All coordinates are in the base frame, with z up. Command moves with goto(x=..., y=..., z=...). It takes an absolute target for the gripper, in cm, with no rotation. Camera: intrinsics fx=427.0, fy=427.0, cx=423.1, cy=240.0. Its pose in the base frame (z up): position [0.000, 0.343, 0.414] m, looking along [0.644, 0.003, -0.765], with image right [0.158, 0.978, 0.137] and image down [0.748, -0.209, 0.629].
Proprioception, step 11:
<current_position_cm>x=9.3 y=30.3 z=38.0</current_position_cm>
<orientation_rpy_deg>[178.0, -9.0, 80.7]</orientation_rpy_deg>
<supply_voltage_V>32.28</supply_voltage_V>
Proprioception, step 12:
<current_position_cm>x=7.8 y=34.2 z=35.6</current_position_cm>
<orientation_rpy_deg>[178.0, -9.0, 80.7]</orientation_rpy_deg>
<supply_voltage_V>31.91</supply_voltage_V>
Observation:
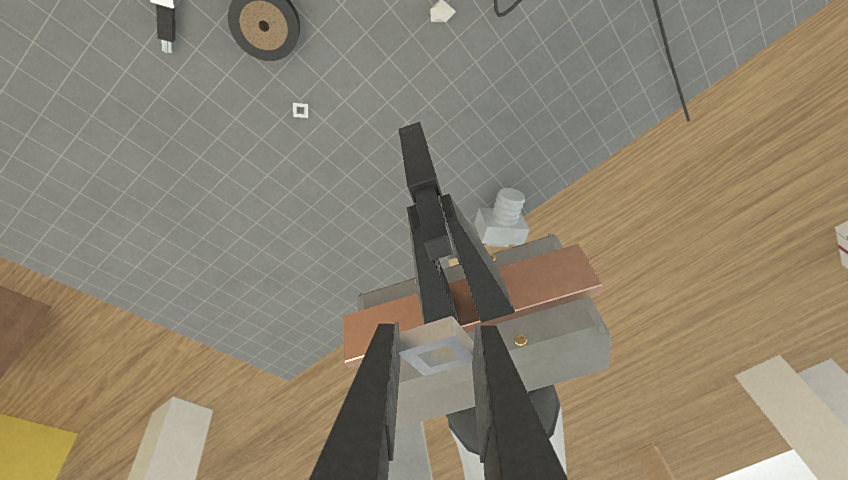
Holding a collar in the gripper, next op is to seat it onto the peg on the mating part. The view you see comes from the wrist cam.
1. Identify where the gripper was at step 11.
x=9.3 y=30.3 z=38.0
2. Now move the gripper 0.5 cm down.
goto(x=7.8, y=34.2, z=35.1)
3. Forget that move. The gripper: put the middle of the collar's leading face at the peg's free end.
goto(x=7.6, y=34.7, z=32.8)
